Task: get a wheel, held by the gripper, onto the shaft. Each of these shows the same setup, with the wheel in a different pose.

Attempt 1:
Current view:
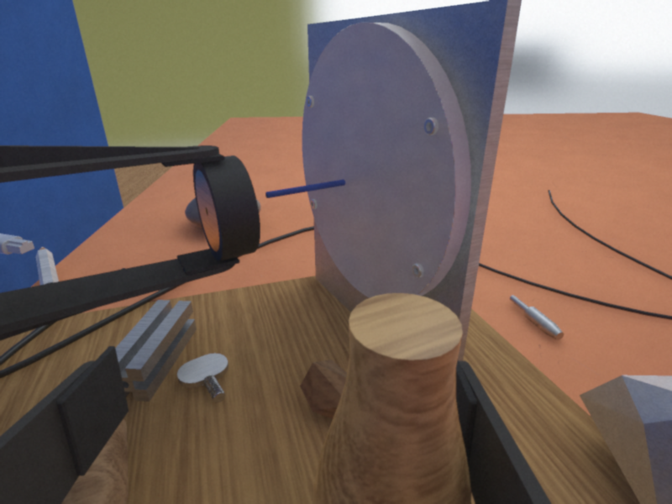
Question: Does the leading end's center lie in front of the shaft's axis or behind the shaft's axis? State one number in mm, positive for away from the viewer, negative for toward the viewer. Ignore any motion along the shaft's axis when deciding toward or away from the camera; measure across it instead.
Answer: 0.5
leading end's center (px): (243, 205)
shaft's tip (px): (266, 195)
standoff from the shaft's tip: 11.6 mm

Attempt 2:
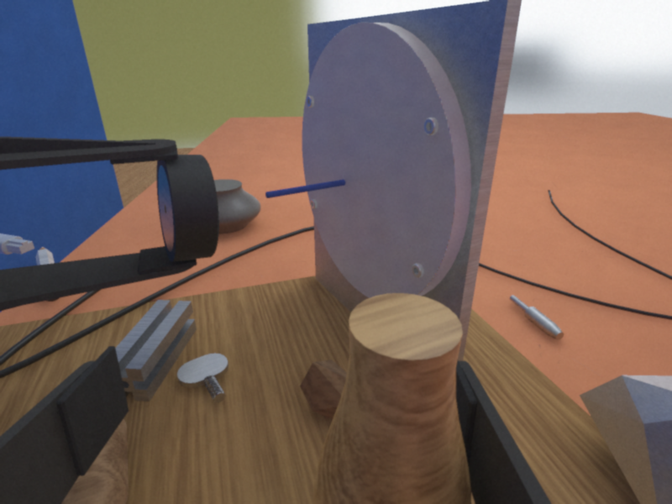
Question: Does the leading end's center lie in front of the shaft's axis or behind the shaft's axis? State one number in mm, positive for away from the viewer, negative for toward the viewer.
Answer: 1.1
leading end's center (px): (205, 206)
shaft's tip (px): (266, 195)
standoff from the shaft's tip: 28.6 mm

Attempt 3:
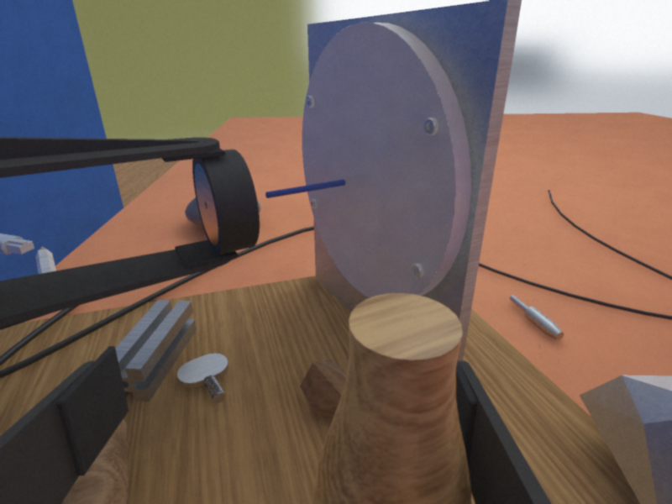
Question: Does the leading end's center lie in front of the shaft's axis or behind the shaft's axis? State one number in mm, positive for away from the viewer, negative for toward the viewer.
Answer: 0.0
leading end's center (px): (243, 199)
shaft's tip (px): (266, 195)
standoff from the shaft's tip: 11.5 mm

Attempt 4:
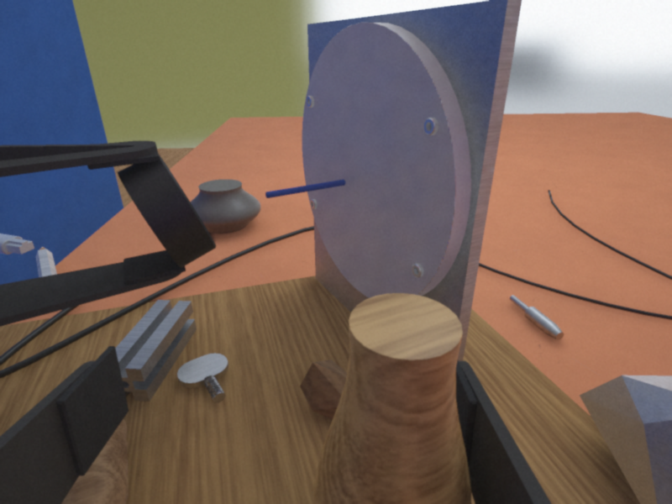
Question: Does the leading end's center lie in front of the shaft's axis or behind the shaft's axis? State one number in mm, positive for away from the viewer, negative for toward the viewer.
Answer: -4.6
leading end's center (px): (188, 201)
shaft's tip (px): (266, 195)
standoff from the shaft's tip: 36.4 mm
